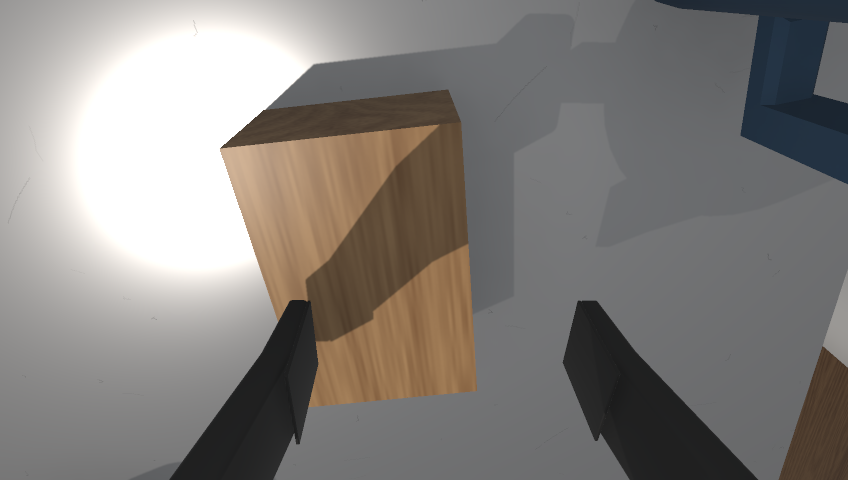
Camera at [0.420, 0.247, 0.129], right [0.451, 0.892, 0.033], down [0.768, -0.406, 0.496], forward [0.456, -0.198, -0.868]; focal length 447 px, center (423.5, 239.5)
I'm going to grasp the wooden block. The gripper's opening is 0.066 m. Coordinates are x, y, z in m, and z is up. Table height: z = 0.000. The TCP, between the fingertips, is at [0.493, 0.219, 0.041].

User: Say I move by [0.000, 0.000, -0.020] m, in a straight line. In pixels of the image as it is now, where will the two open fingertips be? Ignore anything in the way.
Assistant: [326, 288] and [548, 288]

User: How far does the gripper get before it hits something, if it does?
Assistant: About 0.007 m
